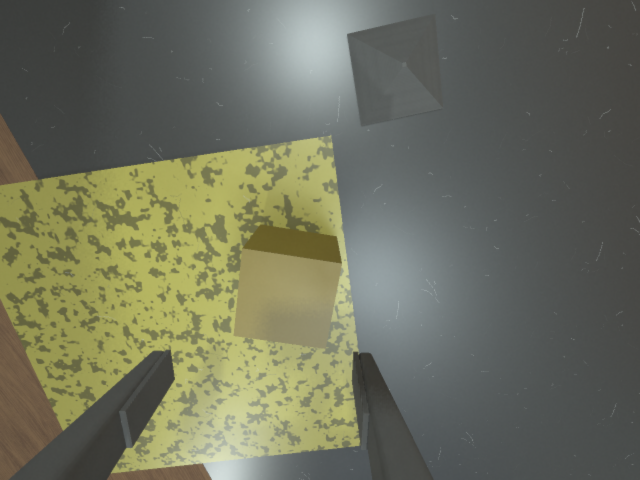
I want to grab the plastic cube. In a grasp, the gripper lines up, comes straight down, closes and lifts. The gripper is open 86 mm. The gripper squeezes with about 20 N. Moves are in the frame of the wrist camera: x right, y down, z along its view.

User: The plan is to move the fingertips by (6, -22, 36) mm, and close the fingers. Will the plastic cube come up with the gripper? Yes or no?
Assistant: No

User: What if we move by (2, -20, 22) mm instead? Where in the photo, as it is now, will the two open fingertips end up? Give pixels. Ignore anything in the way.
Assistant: (194, 312) and (351, 314)

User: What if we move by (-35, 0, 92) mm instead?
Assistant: (183, 317) and (294, 318)

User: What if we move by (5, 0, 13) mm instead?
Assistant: (194, 354) and (359, 356)
